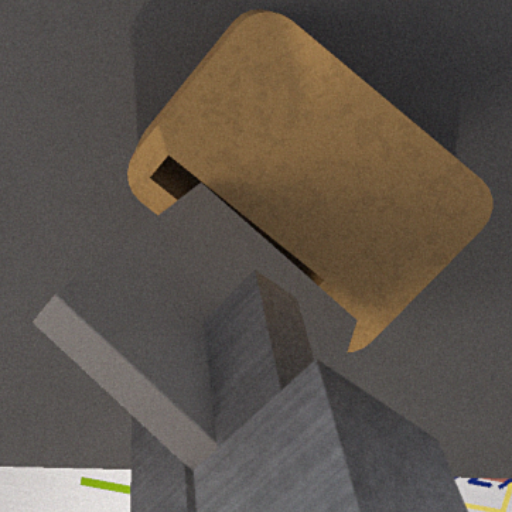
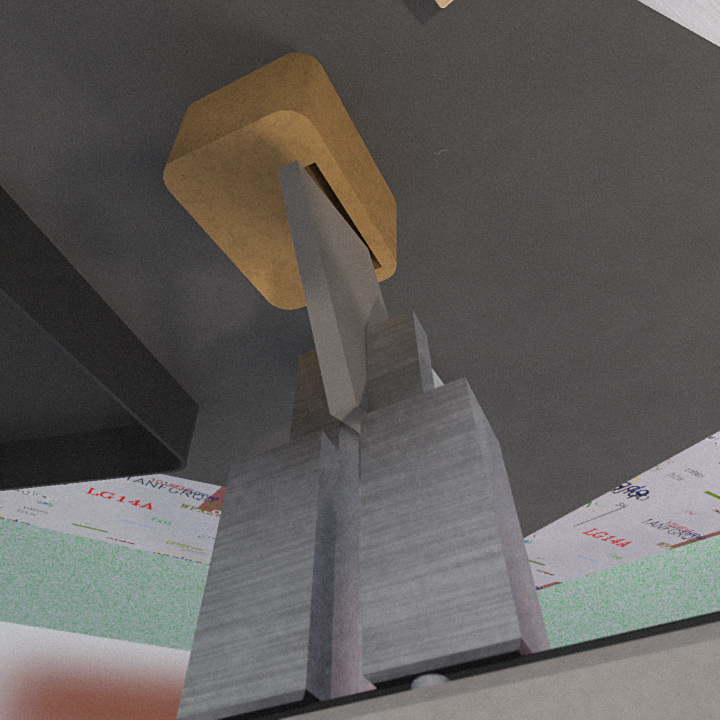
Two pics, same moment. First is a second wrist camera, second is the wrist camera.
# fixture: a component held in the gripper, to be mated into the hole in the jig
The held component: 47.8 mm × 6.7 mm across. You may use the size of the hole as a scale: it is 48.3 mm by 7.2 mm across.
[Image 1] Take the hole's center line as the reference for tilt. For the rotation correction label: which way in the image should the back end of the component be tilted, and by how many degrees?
Right, 15°

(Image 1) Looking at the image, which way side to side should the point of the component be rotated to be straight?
Left

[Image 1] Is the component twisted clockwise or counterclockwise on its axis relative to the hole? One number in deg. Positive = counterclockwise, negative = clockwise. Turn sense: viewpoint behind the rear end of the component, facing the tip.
0

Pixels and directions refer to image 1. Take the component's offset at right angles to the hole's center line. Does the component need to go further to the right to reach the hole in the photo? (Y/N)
N

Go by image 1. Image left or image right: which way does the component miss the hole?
Image right

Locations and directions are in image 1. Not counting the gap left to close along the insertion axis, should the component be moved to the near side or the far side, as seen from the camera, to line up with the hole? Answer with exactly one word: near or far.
near

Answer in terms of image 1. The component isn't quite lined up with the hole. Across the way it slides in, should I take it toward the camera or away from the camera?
toward
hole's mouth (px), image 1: (237, 229)
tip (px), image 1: (269, 260)
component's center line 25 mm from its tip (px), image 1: (244, 295)
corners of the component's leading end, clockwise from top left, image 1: (201, 182), (357, 319), (337, 338), (184, 202)
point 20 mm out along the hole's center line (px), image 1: (240, 253)
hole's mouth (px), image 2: (341, 222)
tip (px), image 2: (327, 213)
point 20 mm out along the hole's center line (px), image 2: (338, 264)
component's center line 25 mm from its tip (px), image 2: (342, 272)
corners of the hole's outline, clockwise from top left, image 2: (295, 170), (315, 162), (382, 267), (364, 273)
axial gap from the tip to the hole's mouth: 5.5 mm
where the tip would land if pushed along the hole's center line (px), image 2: (328, 202)
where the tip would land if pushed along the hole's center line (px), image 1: (267, 253)

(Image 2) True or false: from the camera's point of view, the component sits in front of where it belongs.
True

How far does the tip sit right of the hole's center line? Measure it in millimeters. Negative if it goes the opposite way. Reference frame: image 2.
-5.1

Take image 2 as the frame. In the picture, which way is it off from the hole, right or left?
left
